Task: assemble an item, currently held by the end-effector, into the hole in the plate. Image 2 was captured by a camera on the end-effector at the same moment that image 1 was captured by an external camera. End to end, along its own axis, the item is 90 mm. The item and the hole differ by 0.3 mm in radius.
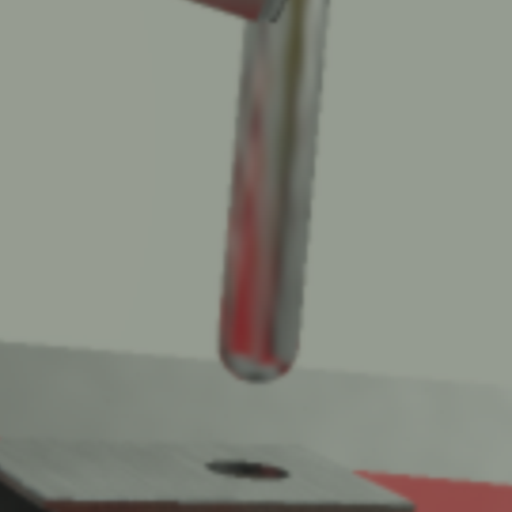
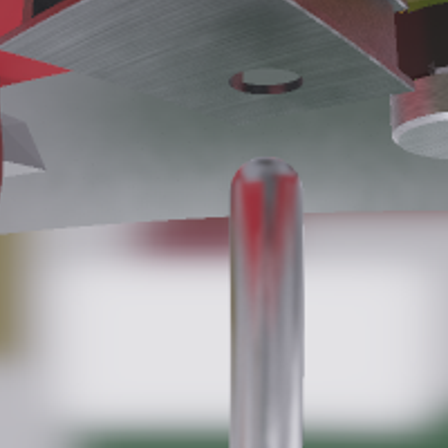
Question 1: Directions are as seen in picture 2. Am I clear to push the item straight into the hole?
Yes. It's lined up and straight, so guide it straight in.
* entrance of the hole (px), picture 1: (248, 470)
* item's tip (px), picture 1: (254, 382)
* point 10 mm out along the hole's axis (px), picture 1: (253, 413)
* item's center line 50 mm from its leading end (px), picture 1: (279, 94)
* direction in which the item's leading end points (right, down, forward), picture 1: [-0.06, 0.99, 0.11]
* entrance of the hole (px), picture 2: (266, 82)
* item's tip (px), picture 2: (266, 158)
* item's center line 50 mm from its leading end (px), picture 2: (266, 426)
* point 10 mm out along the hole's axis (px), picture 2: (267, 131)
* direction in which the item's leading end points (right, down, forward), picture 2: [0.00, -1.00, -0.06]
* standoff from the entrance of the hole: 15.4 mm
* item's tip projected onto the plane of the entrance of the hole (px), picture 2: (264, 81)
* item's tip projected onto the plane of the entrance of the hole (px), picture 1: (246, 470)

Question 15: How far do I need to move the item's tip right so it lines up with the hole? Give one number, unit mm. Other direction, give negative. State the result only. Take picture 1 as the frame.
0.3
